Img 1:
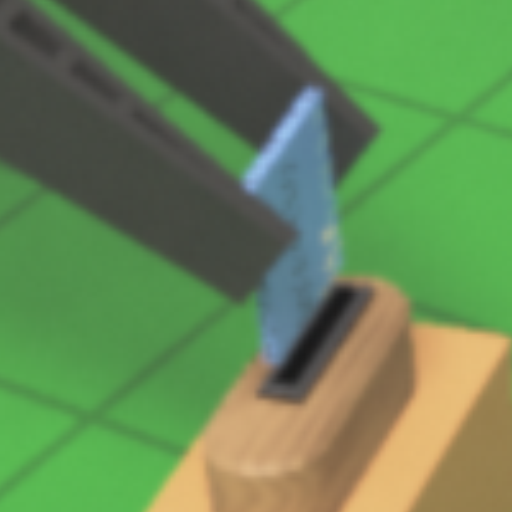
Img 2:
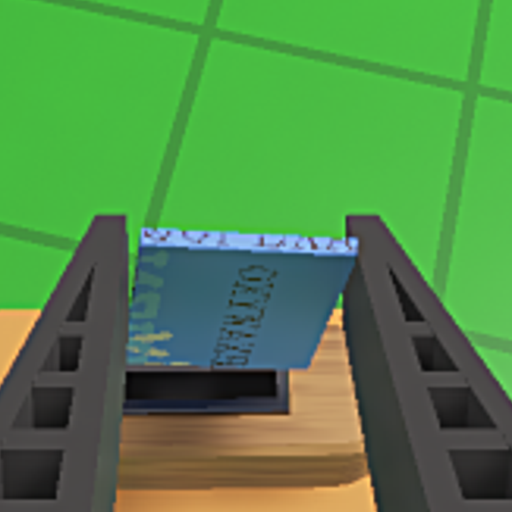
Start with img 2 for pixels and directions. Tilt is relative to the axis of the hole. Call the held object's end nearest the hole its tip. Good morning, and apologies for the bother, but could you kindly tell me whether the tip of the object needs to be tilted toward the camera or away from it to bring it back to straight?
Away
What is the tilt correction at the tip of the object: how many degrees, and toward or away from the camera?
2° away from the camera
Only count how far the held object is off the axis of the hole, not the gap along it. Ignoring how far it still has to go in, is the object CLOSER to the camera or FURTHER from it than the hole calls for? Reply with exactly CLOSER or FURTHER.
FURTHER
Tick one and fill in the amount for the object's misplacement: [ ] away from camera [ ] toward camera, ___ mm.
Away from camera, 1.2 mm
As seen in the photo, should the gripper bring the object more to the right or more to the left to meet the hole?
It should bring it more to the left.
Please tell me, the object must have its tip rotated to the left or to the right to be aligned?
To the right.
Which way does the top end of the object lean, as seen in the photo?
Right
